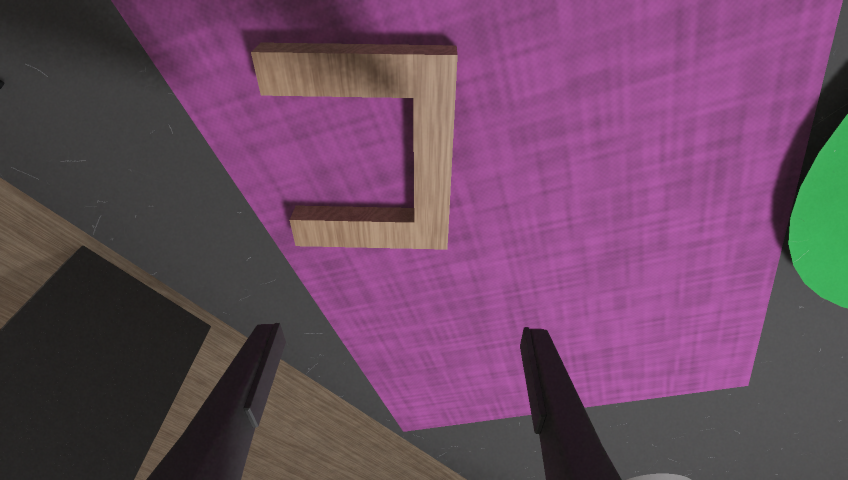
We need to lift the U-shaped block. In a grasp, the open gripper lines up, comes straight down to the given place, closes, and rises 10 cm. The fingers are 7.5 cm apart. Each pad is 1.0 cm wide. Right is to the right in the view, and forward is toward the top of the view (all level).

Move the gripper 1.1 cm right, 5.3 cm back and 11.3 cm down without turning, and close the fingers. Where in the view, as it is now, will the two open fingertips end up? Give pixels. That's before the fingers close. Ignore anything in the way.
(371, 237) and (500, 239)

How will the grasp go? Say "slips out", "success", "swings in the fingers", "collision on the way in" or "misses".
collision on the way in

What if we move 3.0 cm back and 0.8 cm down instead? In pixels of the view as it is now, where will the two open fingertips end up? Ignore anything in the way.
(305, 366) and (506, 370)

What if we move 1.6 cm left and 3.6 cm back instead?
(259, 392) and (463, 397)
